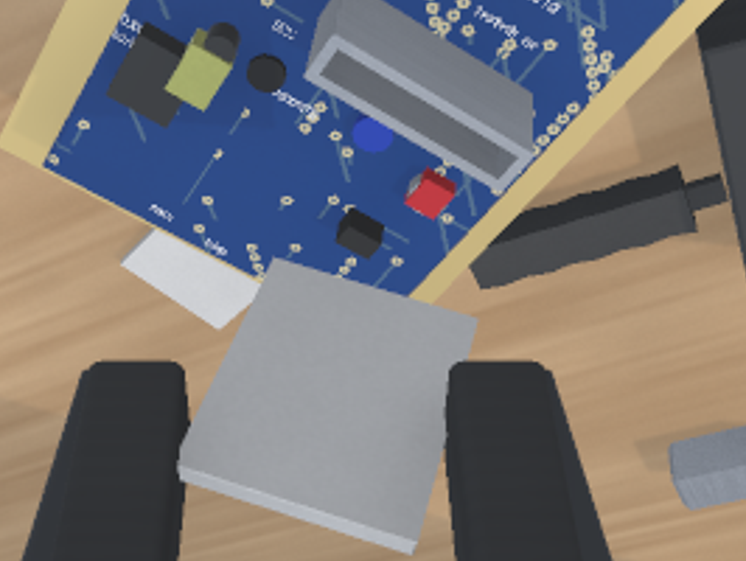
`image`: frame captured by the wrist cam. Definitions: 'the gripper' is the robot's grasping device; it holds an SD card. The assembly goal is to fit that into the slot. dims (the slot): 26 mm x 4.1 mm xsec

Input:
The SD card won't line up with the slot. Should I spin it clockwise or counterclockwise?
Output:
Spin it 23° clockwise.
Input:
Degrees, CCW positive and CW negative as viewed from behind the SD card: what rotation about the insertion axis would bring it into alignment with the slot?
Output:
-23°
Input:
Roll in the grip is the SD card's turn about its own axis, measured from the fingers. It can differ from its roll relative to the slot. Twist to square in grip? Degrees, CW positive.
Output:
-8°
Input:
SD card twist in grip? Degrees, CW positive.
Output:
+8°
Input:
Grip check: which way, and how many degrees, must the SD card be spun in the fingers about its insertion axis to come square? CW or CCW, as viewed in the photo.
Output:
CCW 8°
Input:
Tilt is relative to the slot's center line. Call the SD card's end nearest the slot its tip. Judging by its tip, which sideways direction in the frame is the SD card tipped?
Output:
Right
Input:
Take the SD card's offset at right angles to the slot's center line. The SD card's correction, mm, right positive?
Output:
3.0 mm
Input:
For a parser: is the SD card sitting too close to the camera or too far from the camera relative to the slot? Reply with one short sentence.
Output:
It is too far from the camera.
